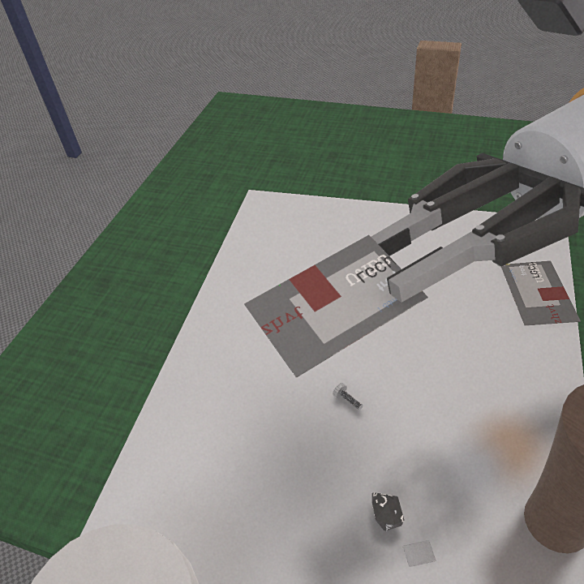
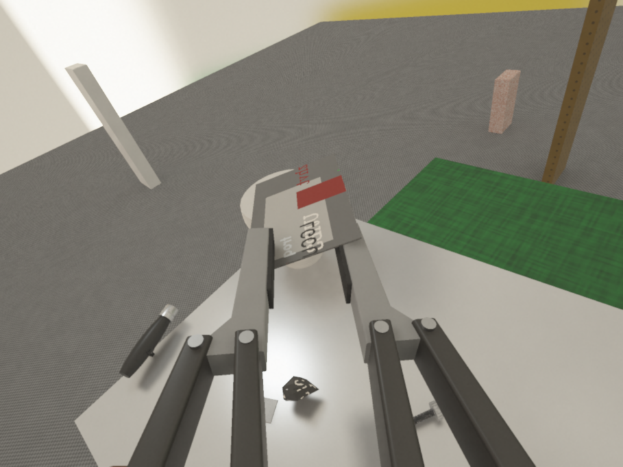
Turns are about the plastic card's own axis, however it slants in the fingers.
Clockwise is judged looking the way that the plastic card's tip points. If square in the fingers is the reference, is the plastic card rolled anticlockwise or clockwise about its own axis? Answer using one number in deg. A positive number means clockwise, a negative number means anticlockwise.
-21

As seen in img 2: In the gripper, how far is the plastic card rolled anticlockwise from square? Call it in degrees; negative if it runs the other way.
21

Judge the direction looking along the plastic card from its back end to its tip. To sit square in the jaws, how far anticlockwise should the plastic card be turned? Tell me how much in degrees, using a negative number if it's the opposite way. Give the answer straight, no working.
-21

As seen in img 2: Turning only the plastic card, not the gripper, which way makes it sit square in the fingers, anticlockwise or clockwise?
clockwise
